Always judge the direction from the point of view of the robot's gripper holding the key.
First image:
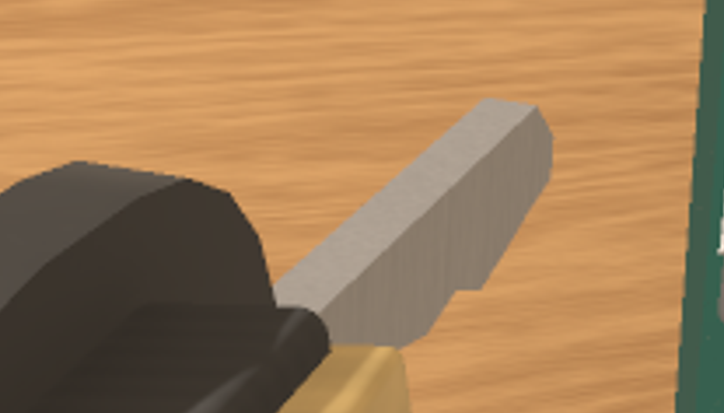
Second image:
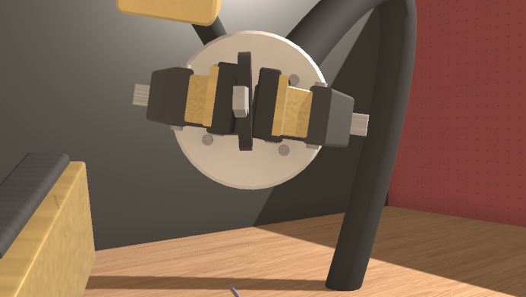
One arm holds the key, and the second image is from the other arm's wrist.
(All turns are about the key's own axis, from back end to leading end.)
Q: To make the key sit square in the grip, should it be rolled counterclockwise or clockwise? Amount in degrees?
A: Counterclockwise, 9°
